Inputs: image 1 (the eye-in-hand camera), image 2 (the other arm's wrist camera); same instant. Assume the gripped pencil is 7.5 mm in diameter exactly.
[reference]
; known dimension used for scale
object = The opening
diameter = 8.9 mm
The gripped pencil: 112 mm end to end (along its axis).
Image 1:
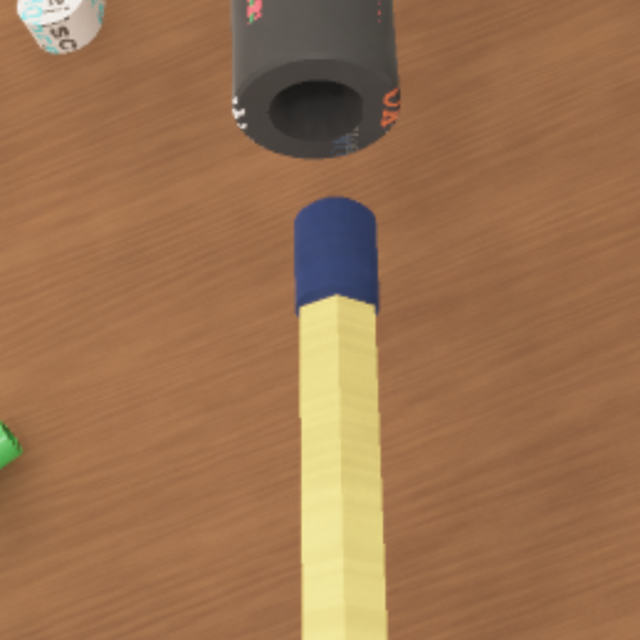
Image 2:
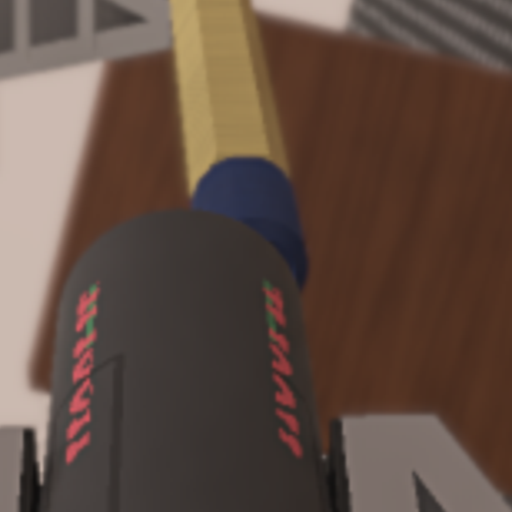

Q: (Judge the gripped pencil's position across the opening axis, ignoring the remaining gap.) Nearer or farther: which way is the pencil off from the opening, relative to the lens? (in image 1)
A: Farther
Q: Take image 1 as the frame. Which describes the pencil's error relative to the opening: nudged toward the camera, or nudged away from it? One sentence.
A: It's nudged away from the camera.
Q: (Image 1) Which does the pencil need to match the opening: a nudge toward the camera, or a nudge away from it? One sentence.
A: It needs a nudge toward the camera.
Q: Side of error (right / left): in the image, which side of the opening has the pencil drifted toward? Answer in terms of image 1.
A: Right
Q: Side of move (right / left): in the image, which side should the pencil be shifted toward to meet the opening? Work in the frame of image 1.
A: Left
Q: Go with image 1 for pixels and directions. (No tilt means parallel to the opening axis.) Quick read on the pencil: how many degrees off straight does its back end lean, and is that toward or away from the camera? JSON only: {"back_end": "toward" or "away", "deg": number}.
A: {"back_end": "toward", "deg": 2}
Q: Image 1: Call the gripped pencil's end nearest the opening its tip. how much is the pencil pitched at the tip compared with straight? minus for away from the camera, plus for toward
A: -2°
